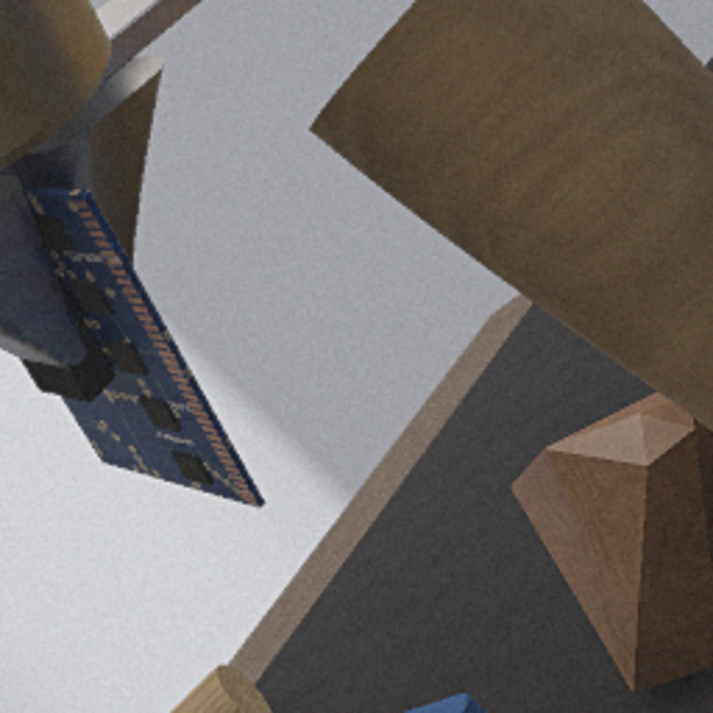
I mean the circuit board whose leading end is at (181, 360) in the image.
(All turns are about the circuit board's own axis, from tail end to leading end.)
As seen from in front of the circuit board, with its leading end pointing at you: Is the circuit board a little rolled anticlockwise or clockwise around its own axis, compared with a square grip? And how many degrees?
1 degree anticlockwise

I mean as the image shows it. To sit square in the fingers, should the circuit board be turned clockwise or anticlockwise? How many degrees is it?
1 degree clockwise
